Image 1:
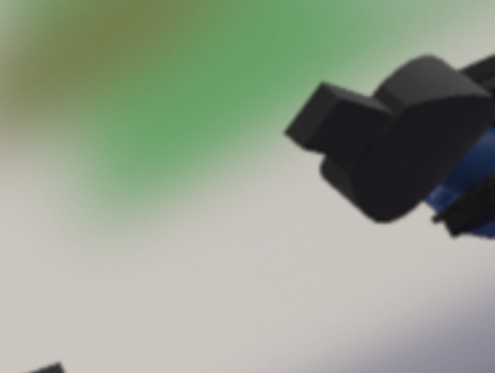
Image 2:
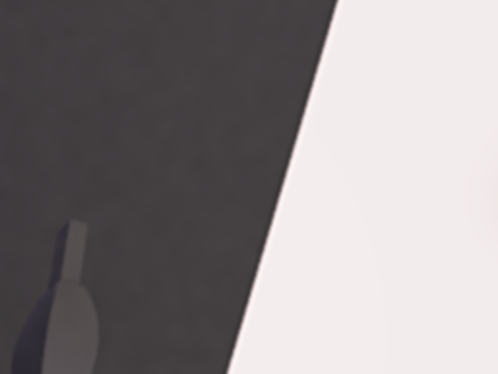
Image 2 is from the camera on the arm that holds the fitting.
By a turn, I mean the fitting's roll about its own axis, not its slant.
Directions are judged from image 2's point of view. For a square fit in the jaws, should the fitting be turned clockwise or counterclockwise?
counterclockwise
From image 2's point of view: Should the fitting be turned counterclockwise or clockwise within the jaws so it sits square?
counterclockwise
